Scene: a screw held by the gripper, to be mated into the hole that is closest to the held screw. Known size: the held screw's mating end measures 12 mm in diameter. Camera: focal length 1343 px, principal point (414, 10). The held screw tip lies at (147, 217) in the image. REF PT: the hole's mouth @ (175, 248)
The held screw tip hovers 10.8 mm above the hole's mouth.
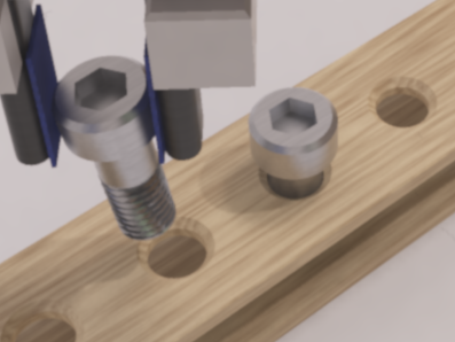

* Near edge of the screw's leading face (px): (151, 240)
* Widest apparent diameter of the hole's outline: 62 px
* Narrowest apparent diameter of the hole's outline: 49 px
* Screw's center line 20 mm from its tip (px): (124, 154)
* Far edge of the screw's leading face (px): (144, 195)
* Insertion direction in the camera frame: [-0.04, 0.71, 0.70]
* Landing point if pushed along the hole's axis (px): (153, 249)
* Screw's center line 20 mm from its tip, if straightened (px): (137, 153)
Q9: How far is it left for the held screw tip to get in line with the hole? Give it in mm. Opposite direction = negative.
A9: -4.5
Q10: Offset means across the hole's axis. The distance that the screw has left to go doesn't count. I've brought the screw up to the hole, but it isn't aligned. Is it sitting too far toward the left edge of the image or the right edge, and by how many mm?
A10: The left edge, 4.5 mm
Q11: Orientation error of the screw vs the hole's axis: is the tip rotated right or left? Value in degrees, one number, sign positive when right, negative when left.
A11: 7
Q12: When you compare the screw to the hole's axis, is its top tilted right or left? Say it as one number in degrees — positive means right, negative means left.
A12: -7
